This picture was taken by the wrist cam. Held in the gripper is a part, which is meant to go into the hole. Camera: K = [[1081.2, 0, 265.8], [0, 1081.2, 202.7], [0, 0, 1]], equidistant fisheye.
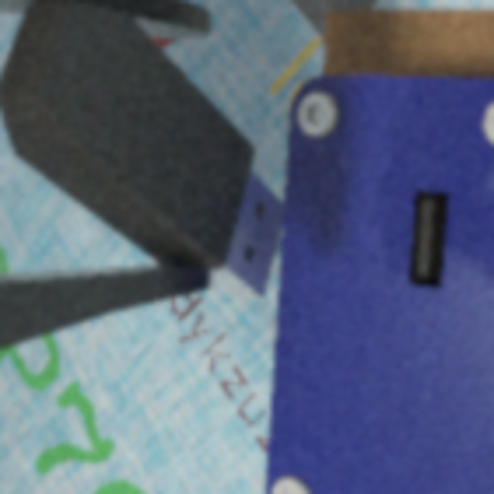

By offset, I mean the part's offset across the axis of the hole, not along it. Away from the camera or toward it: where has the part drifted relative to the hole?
Away from it
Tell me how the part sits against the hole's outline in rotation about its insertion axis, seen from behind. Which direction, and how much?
Counterclockwise, 5 degrees
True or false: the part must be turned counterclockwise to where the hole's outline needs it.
False
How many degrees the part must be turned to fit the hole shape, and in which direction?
5° clockwise
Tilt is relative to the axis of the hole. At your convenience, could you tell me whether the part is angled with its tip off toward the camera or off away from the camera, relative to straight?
Away
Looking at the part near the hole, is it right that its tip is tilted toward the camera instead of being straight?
No
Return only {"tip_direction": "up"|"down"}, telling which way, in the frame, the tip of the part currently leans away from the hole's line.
{"tip_direction": "down"}
